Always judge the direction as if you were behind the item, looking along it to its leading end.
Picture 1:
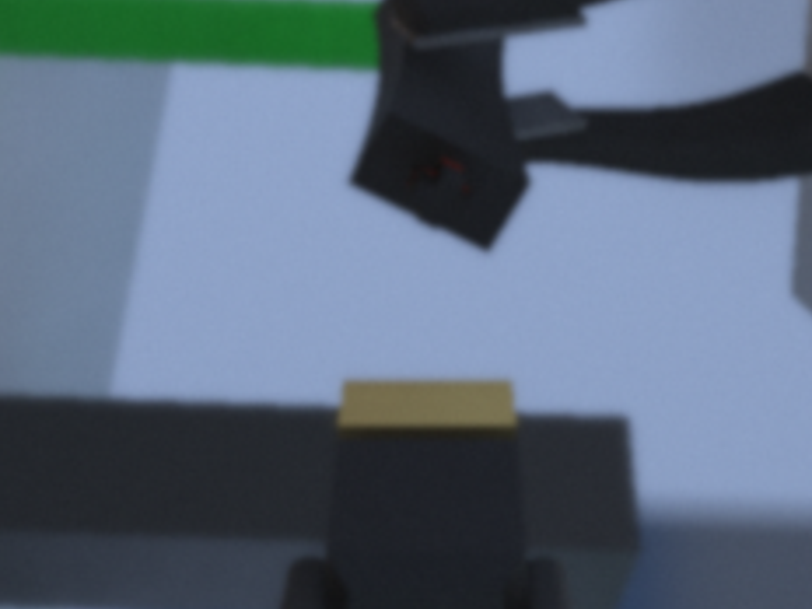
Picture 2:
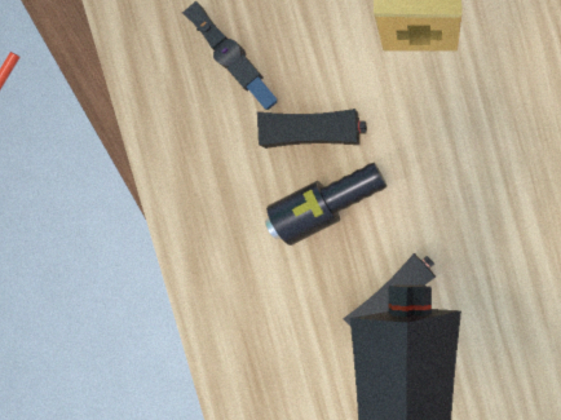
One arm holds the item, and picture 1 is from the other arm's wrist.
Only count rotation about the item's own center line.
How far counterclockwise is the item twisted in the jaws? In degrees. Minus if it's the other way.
28.4
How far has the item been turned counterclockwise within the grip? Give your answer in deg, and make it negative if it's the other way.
28.4
